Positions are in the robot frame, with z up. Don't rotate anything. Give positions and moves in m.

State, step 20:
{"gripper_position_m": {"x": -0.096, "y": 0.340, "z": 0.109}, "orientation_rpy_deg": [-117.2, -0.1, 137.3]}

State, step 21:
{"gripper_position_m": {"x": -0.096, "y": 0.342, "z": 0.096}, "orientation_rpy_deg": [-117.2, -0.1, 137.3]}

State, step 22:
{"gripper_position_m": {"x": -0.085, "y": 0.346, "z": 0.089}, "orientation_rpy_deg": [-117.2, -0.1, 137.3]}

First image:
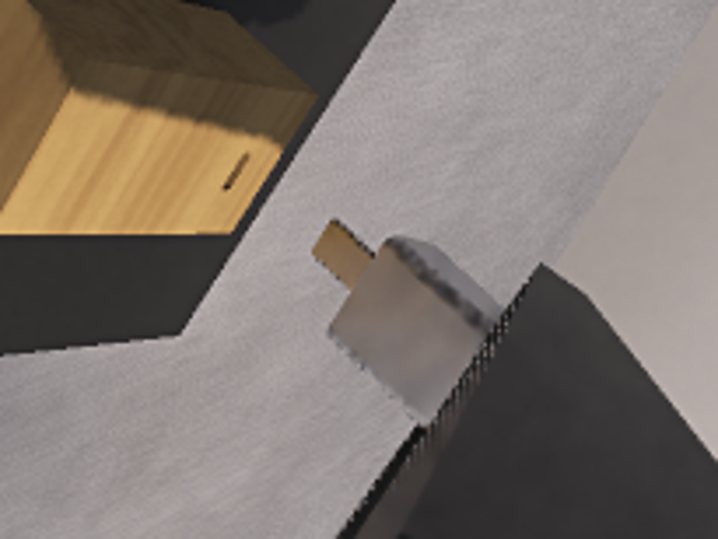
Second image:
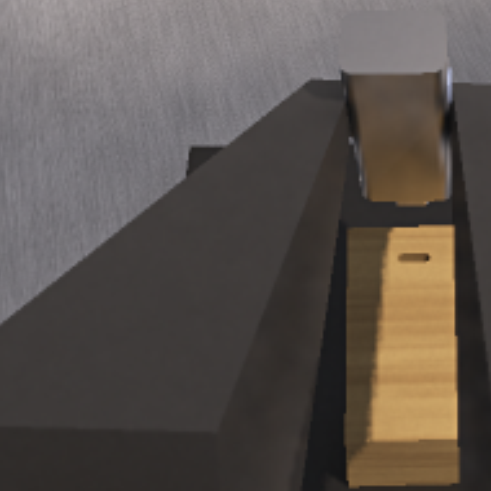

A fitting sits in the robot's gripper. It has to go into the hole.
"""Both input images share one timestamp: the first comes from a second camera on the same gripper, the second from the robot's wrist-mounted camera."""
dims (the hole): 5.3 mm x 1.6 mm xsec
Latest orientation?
[-117.2, -0.1, 137.3]

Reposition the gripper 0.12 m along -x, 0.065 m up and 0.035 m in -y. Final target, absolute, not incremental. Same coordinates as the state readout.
{"x": -0.205, "y": 0.311, "z": 0.154}

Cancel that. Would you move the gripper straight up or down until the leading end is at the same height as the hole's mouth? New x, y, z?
{"x": -0.085, "y": 0.346, "z": 0.077}

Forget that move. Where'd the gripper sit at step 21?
{"x": -0.096, "y": 0.342, "z": 0.096}
